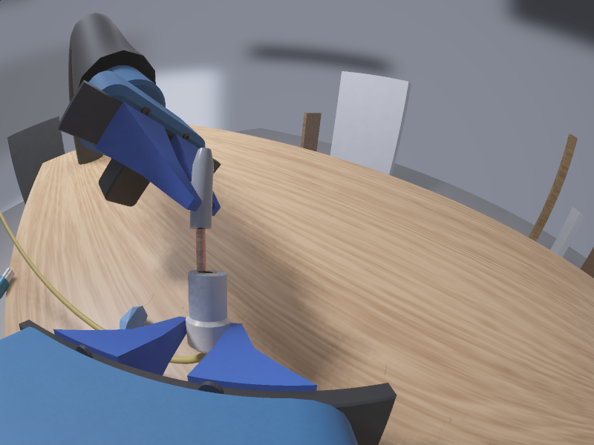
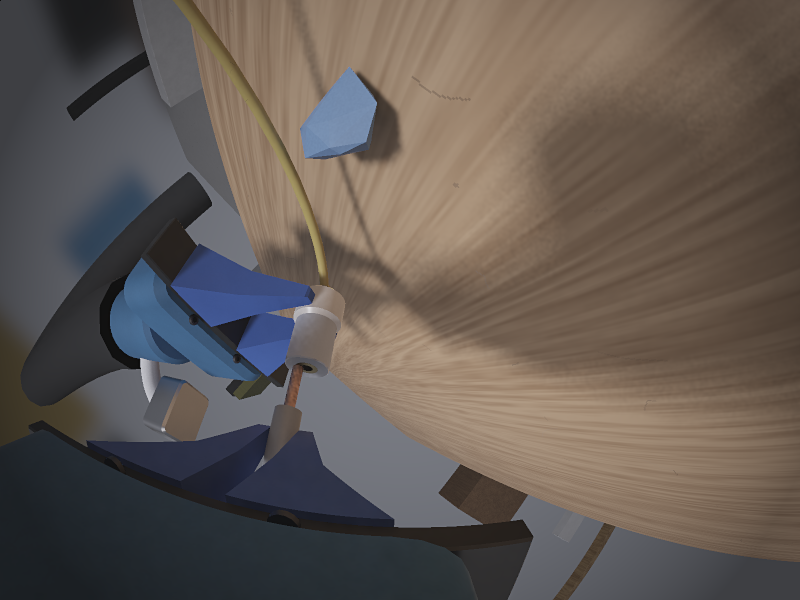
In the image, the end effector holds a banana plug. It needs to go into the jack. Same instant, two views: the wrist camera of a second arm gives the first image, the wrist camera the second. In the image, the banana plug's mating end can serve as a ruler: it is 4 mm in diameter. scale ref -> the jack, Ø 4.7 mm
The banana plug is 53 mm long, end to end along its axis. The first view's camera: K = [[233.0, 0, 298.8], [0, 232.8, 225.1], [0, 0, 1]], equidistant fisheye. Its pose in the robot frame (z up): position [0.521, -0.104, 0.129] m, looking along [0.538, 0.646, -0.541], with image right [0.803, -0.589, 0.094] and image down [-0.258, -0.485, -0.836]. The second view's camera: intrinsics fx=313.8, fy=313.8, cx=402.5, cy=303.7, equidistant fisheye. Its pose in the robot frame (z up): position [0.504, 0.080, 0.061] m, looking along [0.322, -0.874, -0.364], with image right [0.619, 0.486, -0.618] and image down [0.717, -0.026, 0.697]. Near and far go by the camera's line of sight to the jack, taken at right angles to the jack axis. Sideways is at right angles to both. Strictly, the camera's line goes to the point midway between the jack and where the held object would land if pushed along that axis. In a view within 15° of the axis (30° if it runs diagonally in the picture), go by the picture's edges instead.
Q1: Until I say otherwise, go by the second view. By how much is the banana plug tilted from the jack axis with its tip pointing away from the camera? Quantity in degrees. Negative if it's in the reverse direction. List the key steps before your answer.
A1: If it were straight, the banana plug would be seen about 65° from end-on
It's seen about 60° from end-on
Its tail end leans 65 - 60 = 5° closer to the camera, so its tip points farther from the camera
Answer: 5

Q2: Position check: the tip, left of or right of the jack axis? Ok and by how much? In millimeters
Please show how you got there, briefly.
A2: Tip at (298, 366), jack at (306, 368)
Gap along the axis ≈ 0.3 mm
Pushed straight in, it lands at (298, 365)
Its miss has a component of 8.3 px left
Scale that way ≈ 2.72 px/mm
Offset = 8.3 / 2.72 = 3.1 mm
Answer: left, 3.1 mm
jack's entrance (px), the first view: (207, 272)
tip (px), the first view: (201, 271)
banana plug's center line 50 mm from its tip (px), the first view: (204, 156)
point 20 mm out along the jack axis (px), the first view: (209, 224)
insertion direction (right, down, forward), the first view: [-0.04, 1.00, -0.08]
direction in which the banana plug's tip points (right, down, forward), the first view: [0.04, 0.99, -0.12]
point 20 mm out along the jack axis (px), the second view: (296, 419)
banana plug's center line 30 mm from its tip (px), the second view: (281, 444)
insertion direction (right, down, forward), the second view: [0.04, -0.78, 0.63]
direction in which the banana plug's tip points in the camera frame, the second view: [0.01, -0.72, 0.69]
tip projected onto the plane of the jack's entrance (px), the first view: (201, 272)
